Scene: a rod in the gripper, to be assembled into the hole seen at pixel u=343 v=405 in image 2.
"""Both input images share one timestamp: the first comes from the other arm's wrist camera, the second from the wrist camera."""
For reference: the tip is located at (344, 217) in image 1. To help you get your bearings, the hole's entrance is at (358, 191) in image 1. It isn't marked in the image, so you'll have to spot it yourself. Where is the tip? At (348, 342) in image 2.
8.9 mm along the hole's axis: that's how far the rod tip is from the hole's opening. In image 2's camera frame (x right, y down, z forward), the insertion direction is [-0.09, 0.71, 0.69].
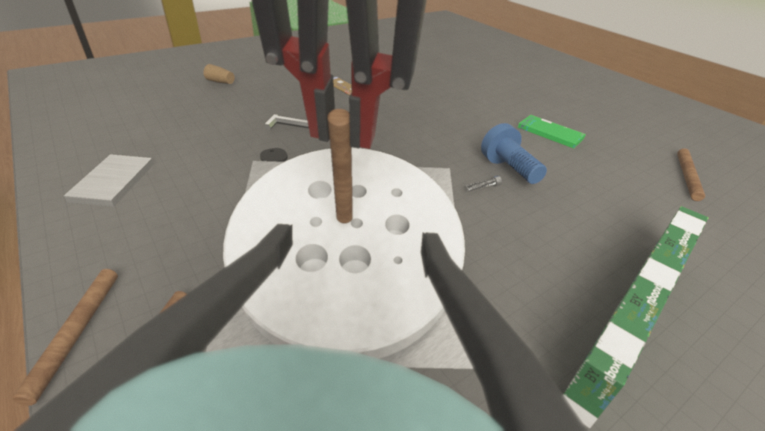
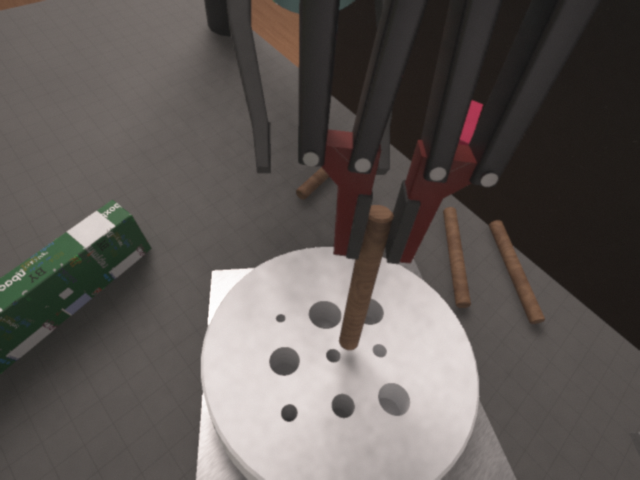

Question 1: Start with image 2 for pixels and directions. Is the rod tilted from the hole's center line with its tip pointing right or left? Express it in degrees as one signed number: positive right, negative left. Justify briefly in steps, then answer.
Tip at (348, 342)
50 mm back along its center line: (363, 278)
If it were straight, that would be at (365, 282)
The difference has a component of 2.8 px left
At about 2.36 px/mm, that's 2.8 / 2.36 = 1.2 mm
Its rear end leans asin(1.2 / 50) = 1° that way, so its tip points right
So: 1

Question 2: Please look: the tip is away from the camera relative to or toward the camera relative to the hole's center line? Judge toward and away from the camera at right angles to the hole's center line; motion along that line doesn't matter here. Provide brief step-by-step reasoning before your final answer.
Image 2: tip at (348, 342), hole at (343, 405)
Image 1: tip at (344, 217), hole at (358, 191)
Let g be the gap along the axis, d the offset away from image 2's camera, and s the offset to the right in image 2
s ≈ -6.6 mm
In image 2 it looks 29.2 mm out along the axis: 0.38 g + 0.93 d + 0.04 s = 29.2
In image 1 it looks -16.2 mm out along the axis: 0.62 g - 0.68 d + 0.39 s = -16.2
Solving: g = 8.8 mm, d = 28.1 mm
So: Away

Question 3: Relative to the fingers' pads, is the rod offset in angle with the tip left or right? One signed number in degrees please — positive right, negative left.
1

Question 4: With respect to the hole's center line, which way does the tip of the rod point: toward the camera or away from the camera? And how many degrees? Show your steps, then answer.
If it were straight, the rod would be seen about 31° from end-on
It's seen about 34° from end-on
Its rear end leans 34 - 31 = 3° away from the camera, so its tip points toward the camera
So: Toward, 3°
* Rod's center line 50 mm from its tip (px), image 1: (342, 166)
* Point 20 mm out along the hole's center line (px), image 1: (358, 171)
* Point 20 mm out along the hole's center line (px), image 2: (349, 388)
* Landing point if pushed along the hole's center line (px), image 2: (346, 350)
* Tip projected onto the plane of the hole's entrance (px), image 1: (344, 225)
